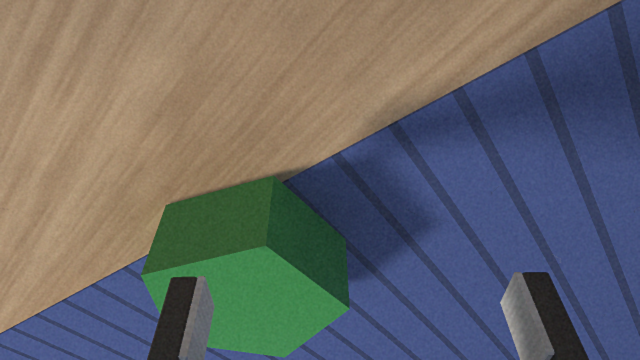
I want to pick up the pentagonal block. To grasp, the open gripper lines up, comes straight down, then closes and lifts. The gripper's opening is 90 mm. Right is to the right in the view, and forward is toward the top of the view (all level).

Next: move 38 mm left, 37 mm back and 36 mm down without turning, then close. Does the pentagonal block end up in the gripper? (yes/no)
yes

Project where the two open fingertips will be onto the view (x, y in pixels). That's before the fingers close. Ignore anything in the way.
[150, 268] and [363, 265]

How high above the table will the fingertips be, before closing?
19 mm

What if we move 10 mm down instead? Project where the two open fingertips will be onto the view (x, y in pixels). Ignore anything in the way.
[217, 264] and [497, 260]

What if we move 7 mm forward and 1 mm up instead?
[205, 278] and [514, 274]

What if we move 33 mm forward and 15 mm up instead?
[174, 267] and [568, 261]
